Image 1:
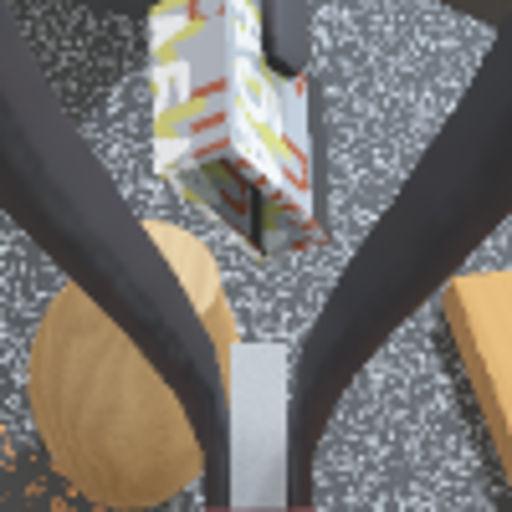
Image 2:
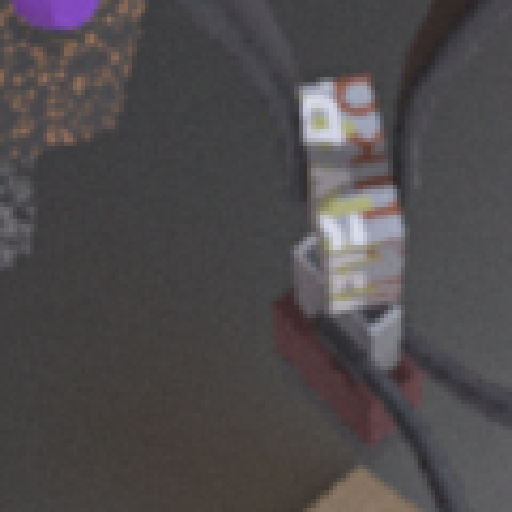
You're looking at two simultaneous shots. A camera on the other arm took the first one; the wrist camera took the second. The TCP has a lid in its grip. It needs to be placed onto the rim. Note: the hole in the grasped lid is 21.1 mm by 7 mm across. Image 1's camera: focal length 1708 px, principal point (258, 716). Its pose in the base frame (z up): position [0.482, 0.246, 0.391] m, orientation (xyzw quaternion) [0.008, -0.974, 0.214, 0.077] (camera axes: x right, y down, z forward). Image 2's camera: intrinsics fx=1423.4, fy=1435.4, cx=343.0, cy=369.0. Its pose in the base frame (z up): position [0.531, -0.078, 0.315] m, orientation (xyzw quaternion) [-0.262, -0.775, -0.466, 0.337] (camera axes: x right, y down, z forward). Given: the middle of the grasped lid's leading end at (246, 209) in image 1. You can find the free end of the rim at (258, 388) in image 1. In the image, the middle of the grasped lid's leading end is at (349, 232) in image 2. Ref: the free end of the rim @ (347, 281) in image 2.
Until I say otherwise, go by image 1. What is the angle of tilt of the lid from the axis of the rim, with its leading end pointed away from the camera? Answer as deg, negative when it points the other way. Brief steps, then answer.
Leading end at (246, 209)
20 mm back along its center line: (241, 67)
If it were straight, that would be at (246, 71)
The difference has a component of 3.6 px nearer to the camera
At about 5.47 px/mm, that's 3.6 / 5.47 = 0.7 mm
Its back end leans asin(0.7 / 20) = 2° that way, so its leading end points further from the camera
So: 2

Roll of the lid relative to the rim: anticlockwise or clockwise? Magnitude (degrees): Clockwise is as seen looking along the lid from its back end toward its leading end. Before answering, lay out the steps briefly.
Across its leading end, its midline runs from (209, 222) to (283, 195)
Matched to the rim, that would run from (203, 210) to (289, 207)
So it's rolled about 31° clockwise
So: 31° clockwise

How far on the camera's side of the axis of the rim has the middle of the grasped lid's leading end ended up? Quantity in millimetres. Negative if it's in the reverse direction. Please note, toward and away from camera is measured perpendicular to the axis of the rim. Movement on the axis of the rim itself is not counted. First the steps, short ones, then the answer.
Image 1: leading end at (246, 209), rim at (258, 388)
Image 2: leading end at (349, 232), rim at (347, 281)
Let g be the gap along the axis, d the offset away from image 1's camera, and s the offset to the right in image 1
s ≈ -1.5 mm
In image 1 it looks 21.1 mm out along the axis: 0.87 g - 0.49 d = 21.1
In image 2 it looks 7.3 mm out along the axis: 0.42 g + 0.68 d + 0.6 s = 7.3
Solving: g = 23.0 mm, d = -2.2 mm
So: 2.2

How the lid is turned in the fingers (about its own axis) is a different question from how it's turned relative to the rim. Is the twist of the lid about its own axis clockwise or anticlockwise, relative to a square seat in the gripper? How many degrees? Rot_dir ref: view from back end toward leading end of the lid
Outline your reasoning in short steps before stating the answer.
Across its leading end, its midline runs from (209, 222) to (283, 195)
Square in the fingers, that would run from (214, 226) to (278, 191)
So it's rolled about 11° anticlockwise
So: 11° anticlockwise
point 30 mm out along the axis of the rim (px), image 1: (258, 171)
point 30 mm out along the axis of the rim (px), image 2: (346, 193)
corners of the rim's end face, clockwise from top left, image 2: (293, 251), (320, 229), (401, 311), (374, 334)
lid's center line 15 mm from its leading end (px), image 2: (348, 187)
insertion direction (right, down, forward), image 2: [0.01, 0.37, 0.93]
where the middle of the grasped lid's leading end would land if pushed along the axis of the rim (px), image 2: (349, 295)
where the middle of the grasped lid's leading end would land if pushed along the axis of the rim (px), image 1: (245, 378)
